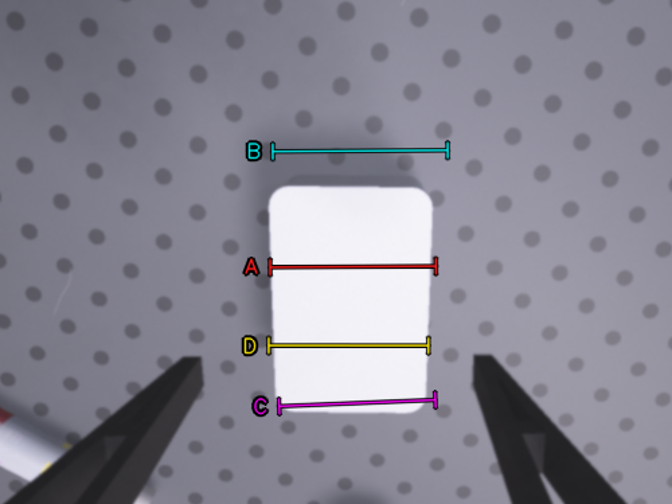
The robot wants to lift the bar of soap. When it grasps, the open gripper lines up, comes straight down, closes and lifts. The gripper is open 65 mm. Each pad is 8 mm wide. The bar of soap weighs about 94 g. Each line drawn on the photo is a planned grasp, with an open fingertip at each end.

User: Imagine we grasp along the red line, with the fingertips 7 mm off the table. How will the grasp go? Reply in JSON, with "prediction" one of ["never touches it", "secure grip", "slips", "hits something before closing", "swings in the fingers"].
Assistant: {"prediction": "secure grip"}
